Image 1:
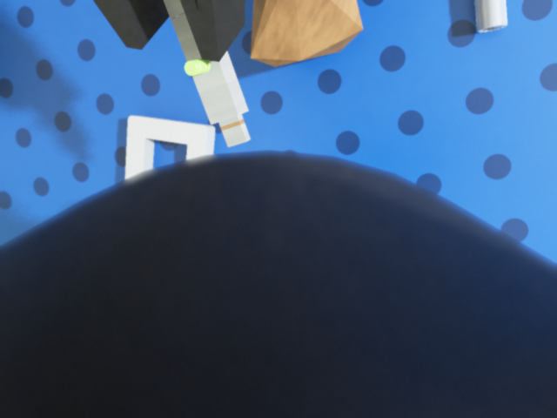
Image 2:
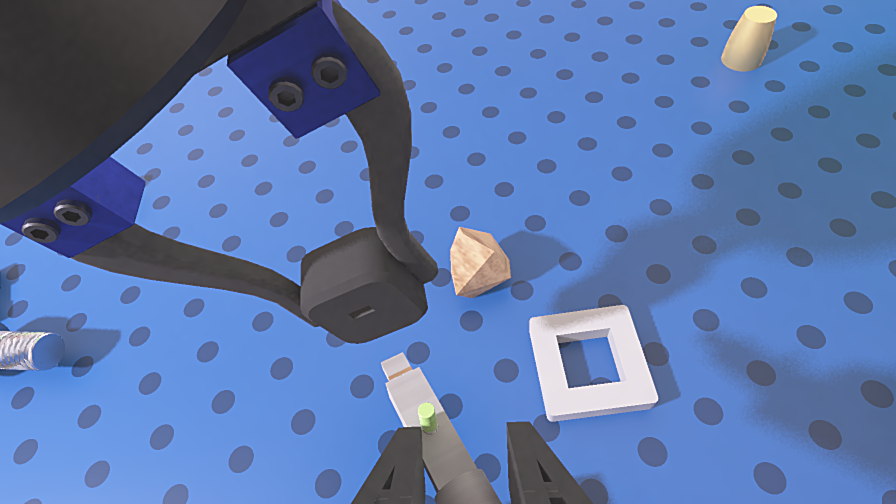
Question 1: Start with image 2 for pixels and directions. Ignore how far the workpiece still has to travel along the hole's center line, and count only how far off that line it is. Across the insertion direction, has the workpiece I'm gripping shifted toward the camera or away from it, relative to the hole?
It has shifted toward the camera.

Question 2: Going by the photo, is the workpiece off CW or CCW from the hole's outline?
It's off 23° CW.

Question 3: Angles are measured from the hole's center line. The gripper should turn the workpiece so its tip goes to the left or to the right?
So the tip goes to the right.

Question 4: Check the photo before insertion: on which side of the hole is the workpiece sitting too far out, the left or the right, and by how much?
The right, 6.3 mm

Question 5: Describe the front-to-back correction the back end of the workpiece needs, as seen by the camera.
Leaning away from the camera
